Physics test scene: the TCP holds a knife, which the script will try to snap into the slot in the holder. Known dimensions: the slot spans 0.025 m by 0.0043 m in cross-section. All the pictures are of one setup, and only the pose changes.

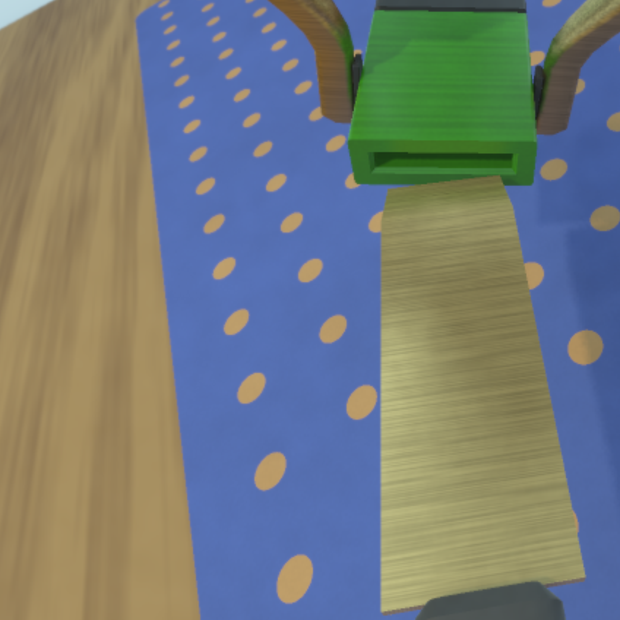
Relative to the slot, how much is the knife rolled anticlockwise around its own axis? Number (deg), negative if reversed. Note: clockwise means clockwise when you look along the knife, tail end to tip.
3

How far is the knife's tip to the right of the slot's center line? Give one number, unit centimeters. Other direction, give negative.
0.03

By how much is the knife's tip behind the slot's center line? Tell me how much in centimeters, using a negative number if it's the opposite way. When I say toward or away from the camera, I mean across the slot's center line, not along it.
0.25
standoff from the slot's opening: 0.25 cm

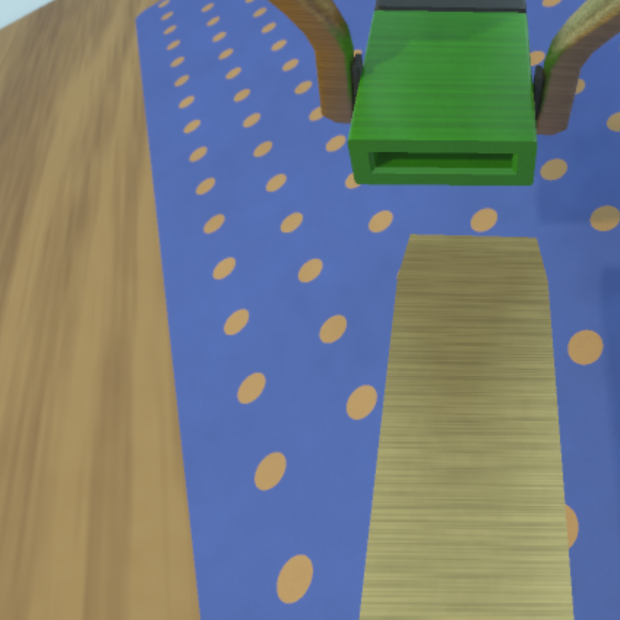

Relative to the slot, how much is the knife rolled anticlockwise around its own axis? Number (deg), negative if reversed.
-2

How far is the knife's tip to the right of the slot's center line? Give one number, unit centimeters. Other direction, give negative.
0.55

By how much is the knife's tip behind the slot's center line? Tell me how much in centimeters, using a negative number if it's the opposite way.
-0.19
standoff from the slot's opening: 1.67 cm
